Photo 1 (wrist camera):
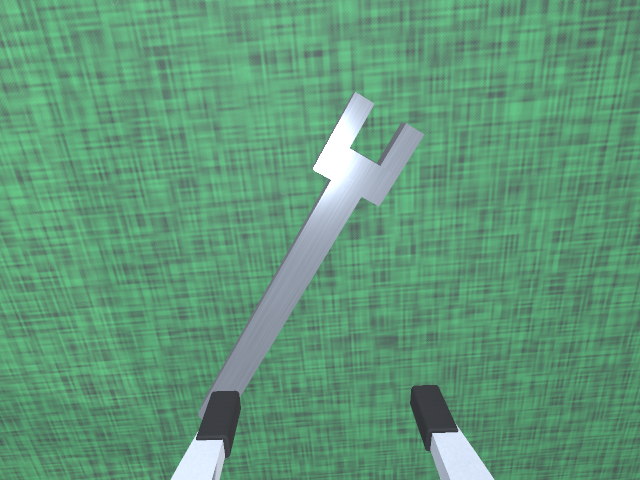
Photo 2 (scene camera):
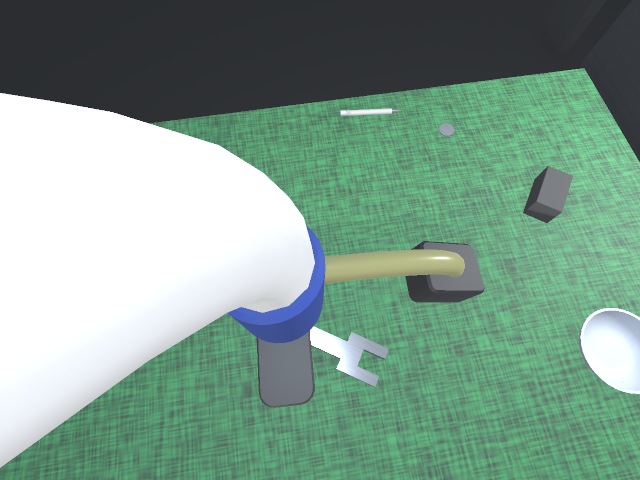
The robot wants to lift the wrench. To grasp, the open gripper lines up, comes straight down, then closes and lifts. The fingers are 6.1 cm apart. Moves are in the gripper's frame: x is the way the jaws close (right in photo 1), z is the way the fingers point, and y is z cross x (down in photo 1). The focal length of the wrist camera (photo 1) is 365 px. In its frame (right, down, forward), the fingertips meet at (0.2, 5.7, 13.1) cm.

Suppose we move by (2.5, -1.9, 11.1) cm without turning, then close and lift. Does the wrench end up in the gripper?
No

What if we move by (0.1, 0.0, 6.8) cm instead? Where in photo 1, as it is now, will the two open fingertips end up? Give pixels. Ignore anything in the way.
(265, 304) and (379, 302)

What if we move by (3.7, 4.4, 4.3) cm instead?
(335, 404) and (454, 400)
